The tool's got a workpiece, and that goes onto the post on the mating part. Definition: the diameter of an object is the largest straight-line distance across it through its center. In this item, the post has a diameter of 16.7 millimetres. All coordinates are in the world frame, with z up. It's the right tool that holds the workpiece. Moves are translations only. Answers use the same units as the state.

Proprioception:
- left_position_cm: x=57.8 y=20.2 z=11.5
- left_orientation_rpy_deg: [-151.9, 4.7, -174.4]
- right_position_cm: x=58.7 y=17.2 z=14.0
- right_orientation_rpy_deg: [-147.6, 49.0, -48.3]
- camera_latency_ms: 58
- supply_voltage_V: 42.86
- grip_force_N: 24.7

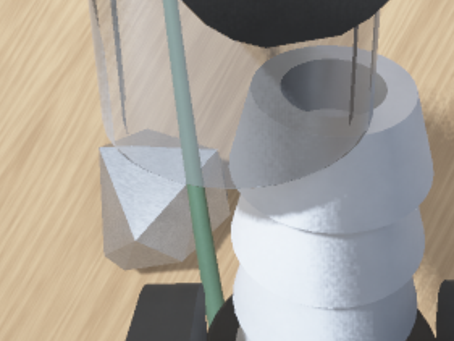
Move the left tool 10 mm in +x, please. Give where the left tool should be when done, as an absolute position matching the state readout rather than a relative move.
x=58.8 y=20.2 z=11.5
